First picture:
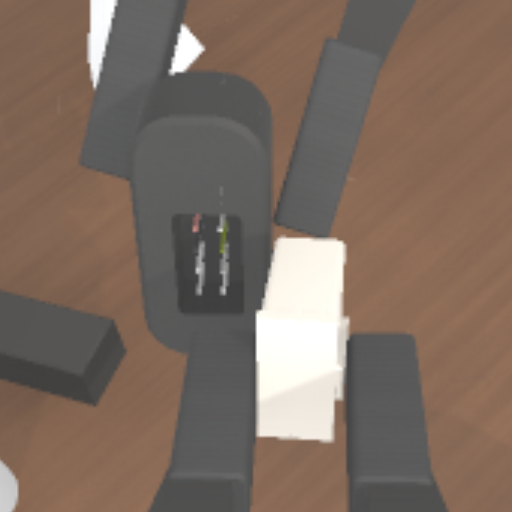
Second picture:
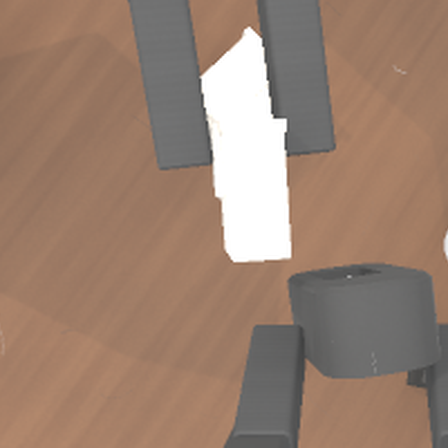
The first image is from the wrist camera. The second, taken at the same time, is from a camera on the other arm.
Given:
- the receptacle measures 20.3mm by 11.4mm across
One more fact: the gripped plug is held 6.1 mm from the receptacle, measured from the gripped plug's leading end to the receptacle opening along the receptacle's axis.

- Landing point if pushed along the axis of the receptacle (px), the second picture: (261, 285)
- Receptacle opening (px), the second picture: (344, 273)
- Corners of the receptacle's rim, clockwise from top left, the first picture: (170, 213), (241, 215), (244, 315), (179, 314)
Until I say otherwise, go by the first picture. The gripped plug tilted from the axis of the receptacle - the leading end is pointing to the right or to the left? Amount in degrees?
4° right
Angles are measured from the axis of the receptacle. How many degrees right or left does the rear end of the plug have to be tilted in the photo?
4° right.
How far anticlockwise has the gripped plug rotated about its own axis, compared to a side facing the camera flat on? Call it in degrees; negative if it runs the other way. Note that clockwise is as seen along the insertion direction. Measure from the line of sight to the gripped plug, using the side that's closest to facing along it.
6
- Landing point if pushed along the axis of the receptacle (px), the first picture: (309, 269)
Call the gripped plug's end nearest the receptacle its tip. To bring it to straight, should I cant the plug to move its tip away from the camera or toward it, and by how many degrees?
Tip toward the camera, 4°
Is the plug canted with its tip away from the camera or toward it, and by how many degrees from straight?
Tip away from the camera, 4°
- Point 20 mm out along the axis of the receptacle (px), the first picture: (198, 342)
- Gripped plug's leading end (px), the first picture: (309, 291)
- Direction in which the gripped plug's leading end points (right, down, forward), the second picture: [0.03, 0.96, 0.28]
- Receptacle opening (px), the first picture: (209, 266)
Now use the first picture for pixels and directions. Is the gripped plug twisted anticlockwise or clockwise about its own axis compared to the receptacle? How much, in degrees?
0°
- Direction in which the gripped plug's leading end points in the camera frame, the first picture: [0.10, -0.62, 0.78]
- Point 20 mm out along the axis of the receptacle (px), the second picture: (331, 171)
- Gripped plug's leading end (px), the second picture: (257, 254)
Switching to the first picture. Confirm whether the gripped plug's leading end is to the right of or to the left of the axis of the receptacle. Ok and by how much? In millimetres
16.8 mm right
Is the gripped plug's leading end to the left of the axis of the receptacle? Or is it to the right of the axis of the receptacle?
Right
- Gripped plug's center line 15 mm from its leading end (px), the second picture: (251, 175)
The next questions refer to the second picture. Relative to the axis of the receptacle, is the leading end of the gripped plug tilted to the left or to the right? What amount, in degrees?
5° left
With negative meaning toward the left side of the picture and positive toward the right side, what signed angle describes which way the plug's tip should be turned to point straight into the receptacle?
+5°
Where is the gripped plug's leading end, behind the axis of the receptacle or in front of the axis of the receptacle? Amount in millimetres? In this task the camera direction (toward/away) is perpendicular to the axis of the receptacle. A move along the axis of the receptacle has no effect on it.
2.3 mm in front
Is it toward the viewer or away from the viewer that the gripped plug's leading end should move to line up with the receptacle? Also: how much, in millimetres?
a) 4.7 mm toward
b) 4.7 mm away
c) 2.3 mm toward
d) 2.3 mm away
d
